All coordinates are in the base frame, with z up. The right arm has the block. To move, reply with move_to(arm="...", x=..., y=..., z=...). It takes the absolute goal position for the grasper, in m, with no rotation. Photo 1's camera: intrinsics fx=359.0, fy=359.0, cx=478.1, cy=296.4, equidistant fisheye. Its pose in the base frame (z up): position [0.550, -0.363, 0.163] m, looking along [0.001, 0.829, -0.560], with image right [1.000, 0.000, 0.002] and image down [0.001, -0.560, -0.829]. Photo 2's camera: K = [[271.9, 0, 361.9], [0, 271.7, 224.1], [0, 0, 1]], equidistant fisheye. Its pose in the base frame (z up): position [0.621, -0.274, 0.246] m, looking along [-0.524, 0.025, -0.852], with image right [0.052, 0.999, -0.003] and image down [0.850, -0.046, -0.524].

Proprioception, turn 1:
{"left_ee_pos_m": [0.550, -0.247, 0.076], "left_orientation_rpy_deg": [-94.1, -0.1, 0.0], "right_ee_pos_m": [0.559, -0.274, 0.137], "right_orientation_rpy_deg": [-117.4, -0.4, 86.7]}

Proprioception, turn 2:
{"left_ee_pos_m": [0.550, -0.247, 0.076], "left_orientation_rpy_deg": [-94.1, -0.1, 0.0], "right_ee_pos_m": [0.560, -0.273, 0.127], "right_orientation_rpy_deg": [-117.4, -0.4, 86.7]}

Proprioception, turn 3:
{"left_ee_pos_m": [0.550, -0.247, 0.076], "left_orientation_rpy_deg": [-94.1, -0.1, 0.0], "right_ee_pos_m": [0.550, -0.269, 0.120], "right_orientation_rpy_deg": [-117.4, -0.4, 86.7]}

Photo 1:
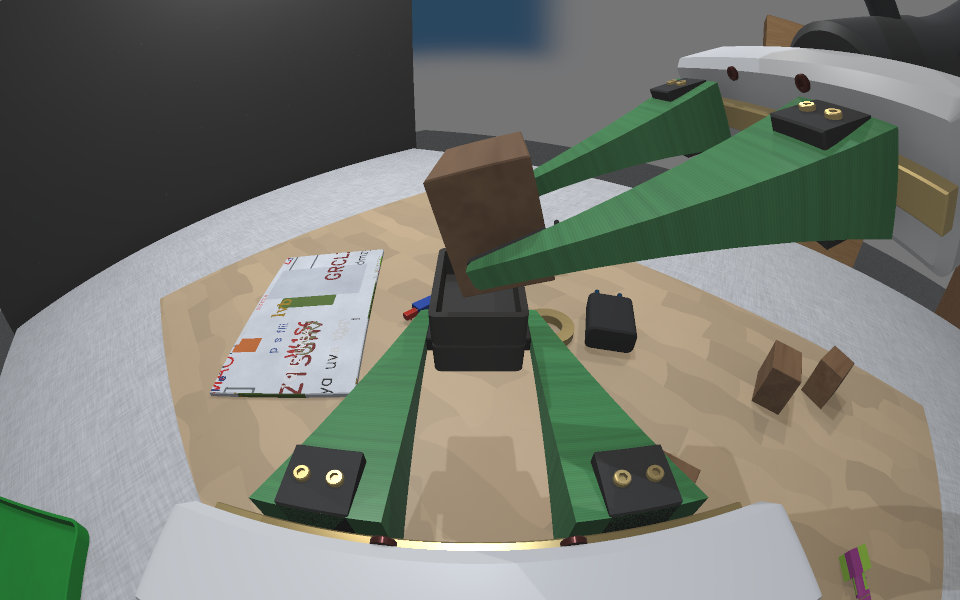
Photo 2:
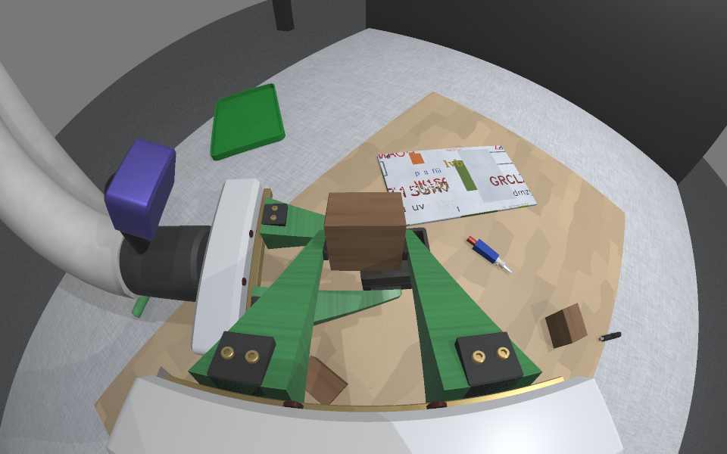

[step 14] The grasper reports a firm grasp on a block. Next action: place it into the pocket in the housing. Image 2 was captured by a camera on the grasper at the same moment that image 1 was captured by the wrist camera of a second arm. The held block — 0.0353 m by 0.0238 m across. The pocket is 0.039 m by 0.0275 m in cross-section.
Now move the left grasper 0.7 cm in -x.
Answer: move_to(arm="left", x=0.543, y=-0.247, z=0.076)
